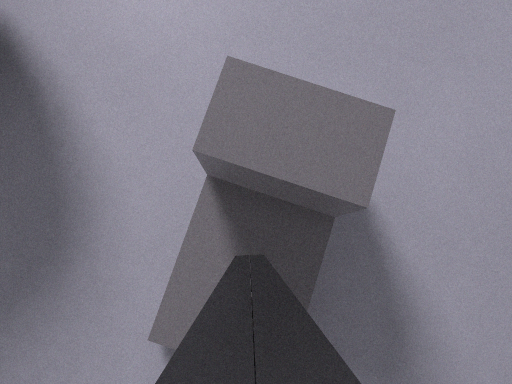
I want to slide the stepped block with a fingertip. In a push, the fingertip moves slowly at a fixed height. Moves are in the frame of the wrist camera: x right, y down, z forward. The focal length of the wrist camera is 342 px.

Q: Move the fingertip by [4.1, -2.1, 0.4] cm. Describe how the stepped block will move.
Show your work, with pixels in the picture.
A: The push goes from [249, 263] to [369, 199].
In the picture, it goes mostly right.
The center of mass is at [270, 198]. Projected to the push's height, it's at [275, 188].
The push's line passes below the center of mass.
Pushing right, below the center of mass, turns it counterclockwise.
Answer: It slides, and turns counterclockwise by about 5° (seen from above).

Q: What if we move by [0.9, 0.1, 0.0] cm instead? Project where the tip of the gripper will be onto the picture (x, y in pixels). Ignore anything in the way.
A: [277, 265]

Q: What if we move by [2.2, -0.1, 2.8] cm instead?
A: [304, 246]

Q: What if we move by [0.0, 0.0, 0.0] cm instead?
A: [249, 264]
